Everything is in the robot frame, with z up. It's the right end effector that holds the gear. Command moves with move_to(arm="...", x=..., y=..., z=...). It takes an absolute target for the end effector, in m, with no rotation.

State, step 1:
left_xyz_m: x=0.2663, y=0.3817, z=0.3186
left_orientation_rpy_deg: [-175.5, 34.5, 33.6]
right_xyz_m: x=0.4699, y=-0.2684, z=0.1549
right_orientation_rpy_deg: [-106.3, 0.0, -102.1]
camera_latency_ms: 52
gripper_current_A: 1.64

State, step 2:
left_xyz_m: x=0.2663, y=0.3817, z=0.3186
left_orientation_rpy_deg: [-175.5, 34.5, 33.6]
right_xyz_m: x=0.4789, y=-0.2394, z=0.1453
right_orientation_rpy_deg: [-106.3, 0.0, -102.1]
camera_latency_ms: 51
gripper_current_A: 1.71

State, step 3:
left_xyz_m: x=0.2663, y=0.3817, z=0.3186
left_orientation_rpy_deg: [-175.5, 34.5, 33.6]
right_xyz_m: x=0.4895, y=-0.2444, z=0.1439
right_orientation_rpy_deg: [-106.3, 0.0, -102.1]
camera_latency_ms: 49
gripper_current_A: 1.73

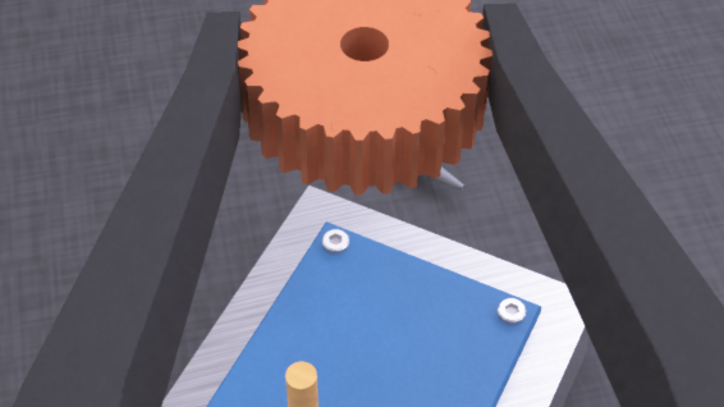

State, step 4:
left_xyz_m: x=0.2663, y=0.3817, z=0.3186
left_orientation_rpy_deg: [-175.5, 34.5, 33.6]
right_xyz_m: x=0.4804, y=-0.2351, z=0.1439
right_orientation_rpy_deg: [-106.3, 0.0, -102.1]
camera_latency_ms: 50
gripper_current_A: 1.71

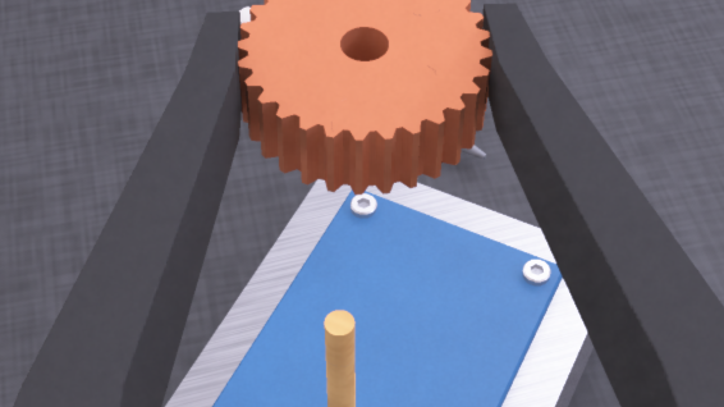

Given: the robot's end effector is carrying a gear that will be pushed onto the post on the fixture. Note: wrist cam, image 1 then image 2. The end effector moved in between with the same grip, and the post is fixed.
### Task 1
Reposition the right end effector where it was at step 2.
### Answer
move_to(arm="right", x=0.4789, y=-0.2394, z=0.1453)
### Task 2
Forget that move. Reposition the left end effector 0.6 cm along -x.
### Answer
move_to(arm="left", x=0.2603, y=0.3817, z=0.3186)
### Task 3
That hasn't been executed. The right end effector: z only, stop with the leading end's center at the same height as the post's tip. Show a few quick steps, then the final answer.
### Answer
Now at x=0.4804, y=-0.2351, z=0.1439
Move by x=0.0000, y=0.0000, z=-0.0601
x: 0.4804 + 0.0000 = 0.4804
y: -0.2351 + 0.0000 = -0.2351
z: 0.1439 - 0.0601 = 0.0838
Answer: move_to(arm="right", x=0.4804, y=-0.2351, z=0.0838)
